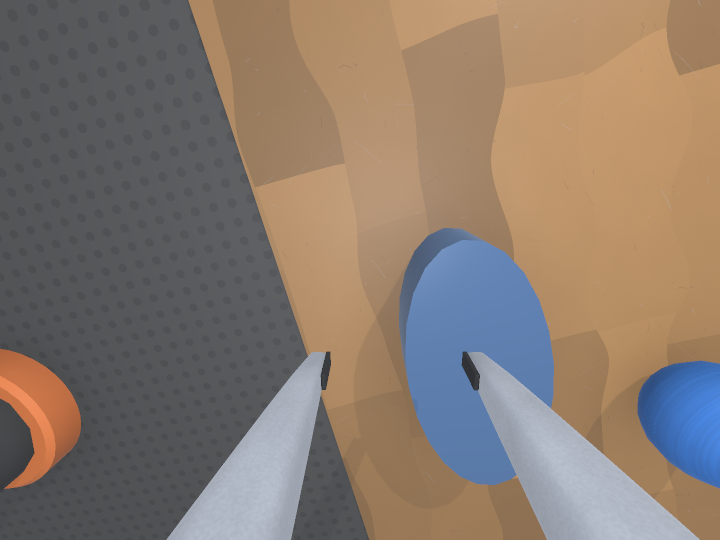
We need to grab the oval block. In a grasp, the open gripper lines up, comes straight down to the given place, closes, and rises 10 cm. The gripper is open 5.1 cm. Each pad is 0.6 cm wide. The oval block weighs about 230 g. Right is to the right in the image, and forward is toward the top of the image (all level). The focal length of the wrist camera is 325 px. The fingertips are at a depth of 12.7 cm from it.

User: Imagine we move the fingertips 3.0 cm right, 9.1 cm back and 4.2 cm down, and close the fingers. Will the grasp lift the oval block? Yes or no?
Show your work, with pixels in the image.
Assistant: Open fingertips: (394, 457) and (481, 458)
Their height above the table: 1.8 cm
Way in: a finger hits the oval block at (492, 484).
Answer: No

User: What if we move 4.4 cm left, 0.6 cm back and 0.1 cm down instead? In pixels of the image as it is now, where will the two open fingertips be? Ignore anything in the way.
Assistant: (223, 368) and (349, 368)

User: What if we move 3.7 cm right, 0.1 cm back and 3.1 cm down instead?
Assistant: (415, 327) and (522, 326)

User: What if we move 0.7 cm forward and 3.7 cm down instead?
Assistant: (338, 305) and (442, 305)
